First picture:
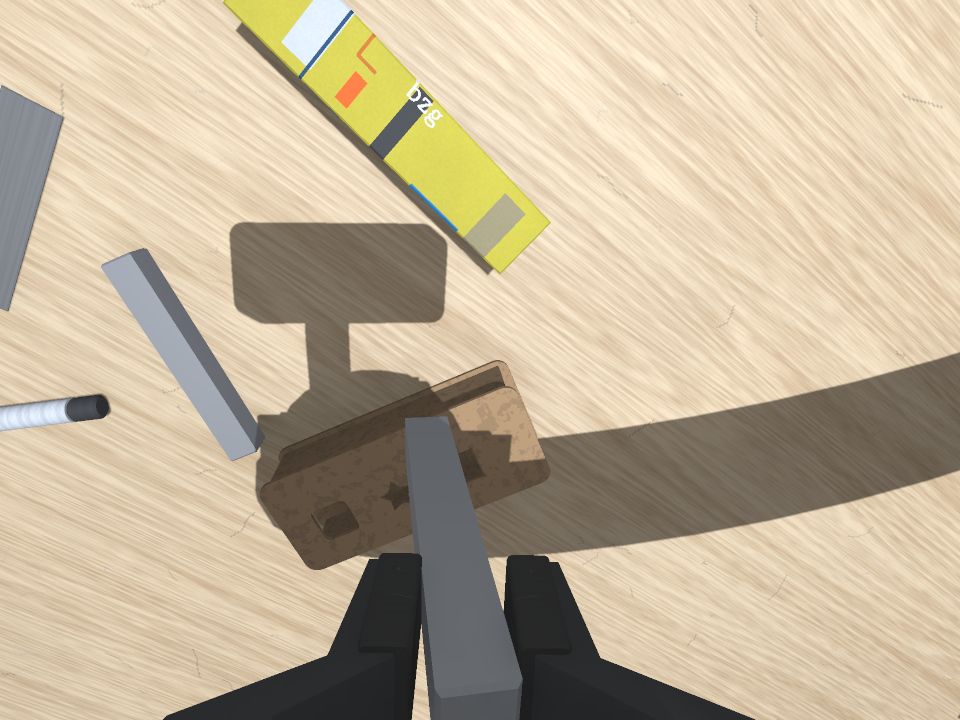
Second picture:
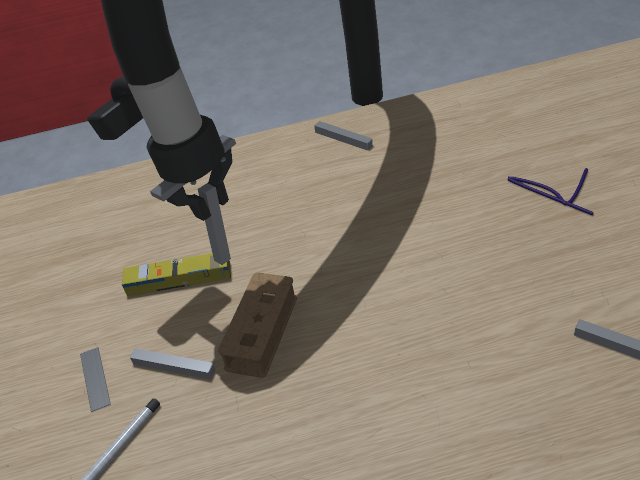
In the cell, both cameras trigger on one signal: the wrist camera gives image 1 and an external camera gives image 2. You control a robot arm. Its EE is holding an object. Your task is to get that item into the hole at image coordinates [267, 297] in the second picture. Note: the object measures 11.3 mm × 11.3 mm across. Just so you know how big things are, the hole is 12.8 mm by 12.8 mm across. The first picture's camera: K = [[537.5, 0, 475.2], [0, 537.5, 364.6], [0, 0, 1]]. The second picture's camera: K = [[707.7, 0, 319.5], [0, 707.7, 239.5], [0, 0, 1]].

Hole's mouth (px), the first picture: (462, 469)
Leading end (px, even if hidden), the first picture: (425, 435)
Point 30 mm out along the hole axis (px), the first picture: (466, 520)
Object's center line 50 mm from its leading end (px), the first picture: (447, 553)
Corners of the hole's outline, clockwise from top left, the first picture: (439, 462), (471, 449), (484, 476), (453, 489)
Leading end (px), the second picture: (222, 260)
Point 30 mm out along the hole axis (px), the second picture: (261, 276)
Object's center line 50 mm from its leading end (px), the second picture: (213, 218)
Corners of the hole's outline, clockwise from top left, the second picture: (263, 291), (275, 293), (271, 303), (258, 301)
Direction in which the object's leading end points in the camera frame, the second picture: [0.08, 0.78, 0.62]
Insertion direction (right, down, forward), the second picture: [0.12, 0.71, 0.69]
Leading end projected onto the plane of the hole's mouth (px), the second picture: (231, 289)
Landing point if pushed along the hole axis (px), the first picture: (427, 377)
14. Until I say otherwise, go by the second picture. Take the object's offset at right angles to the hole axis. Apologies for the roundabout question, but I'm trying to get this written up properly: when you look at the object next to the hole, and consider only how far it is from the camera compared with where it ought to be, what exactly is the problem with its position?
It's too far from the camera
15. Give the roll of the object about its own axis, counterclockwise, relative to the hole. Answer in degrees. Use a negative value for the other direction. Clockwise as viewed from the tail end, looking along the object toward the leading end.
-25
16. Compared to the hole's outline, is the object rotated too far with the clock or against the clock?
with
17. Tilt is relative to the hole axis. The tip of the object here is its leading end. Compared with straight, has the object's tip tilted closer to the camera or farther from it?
Closer to the camera.
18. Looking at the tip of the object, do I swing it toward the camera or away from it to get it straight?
Away
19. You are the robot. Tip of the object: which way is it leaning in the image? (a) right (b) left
b
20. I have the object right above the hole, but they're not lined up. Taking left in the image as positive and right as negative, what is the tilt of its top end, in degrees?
-3°
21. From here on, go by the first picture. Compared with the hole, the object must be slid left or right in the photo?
Right
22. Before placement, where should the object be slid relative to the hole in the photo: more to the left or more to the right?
It should be slid more to the right.
